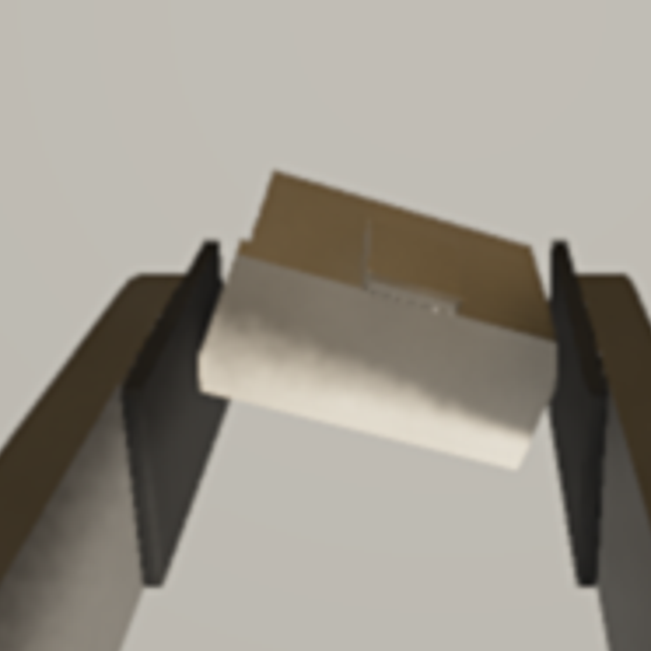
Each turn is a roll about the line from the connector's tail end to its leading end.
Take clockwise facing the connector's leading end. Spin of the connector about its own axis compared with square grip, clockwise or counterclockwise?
counterclockwise
